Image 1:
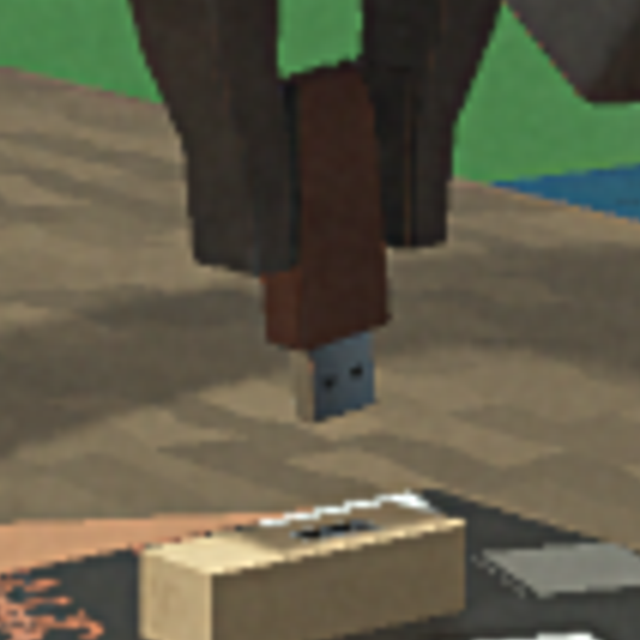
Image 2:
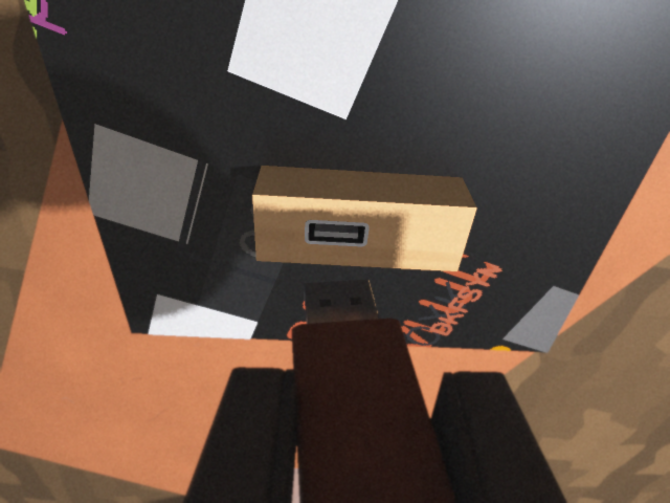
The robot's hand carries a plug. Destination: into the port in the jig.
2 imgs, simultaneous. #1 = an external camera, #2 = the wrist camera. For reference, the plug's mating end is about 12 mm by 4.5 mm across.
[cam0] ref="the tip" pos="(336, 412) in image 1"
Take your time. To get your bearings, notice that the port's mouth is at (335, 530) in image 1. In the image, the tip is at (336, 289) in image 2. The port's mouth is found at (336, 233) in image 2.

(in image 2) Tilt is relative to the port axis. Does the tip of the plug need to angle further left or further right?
Further right

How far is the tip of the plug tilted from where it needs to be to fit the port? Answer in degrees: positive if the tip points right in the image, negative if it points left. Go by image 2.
-6.8°

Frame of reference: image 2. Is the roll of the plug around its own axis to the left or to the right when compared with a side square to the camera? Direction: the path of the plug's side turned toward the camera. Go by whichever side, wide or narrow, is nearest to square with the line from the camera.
Right

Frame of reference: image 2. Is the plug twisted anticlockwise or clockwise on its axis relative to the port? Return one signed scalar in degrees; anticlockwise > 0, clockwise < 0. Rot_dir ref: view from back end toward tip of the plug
2.3

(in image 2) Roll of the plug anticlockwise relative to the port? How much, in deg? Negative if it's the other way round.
2.3
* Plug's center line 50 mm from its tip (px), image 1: (306, 79)
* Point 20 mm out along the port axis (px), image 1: (336, 399)
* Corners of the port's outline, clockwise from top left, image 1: (292, 533), (358, 521), (378, 527), (312, 540)
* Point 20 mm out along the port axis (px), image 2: (336, 296)
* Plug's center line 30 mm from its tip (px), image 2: (363, 443)
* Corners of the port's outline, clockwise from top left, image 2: (308, 222), (365, 226), (363, 243), (308, 240)
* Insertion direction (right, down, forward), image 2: [0.00, -0.61, 0.79]
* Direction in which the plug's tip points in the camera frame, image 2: [-0.11, -0.61, 0.79]
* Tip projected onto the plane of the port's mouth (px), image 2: (336, 233)
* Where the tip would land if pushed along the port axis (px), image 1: (335, 530)
